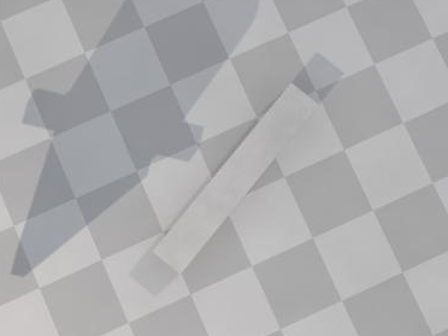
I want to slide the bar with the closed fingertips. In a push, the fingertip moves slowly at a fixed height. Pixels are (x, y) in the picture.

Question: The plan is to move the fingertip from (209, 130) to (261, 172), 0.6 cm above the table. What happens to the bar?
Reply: It slides, and turns clockwise by about 25° (seen from above).

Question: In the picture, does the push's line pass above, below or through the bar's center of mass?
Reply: Above it

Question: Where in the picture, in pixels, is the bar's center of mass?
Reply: (236, 177)

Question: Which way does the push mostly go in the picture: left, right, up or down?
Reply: right
